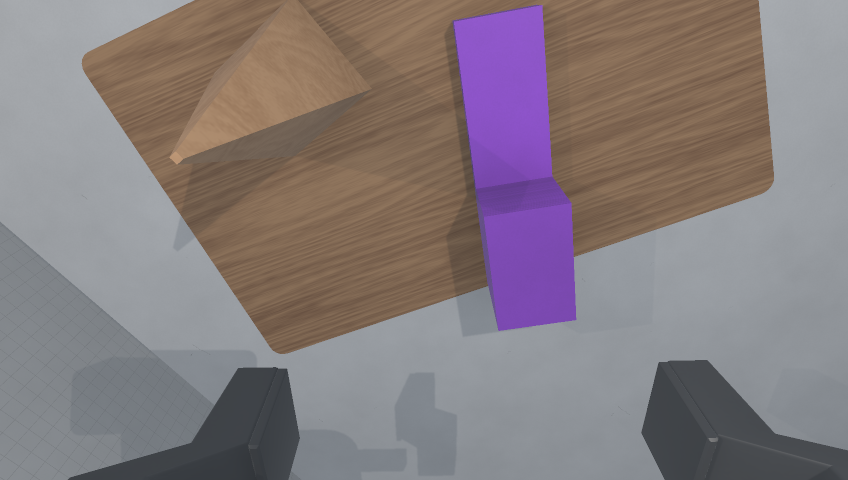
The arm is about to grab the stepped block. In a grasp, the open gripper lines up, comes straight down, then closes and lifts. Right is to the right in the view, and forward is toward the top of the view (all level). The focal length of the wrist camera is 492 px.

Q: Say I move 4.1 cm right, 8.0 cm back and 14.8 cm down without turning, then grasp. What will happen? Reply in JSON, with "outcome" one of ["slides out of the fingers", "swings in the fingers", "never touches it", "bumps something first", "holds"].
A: {"outcome": "holds"}
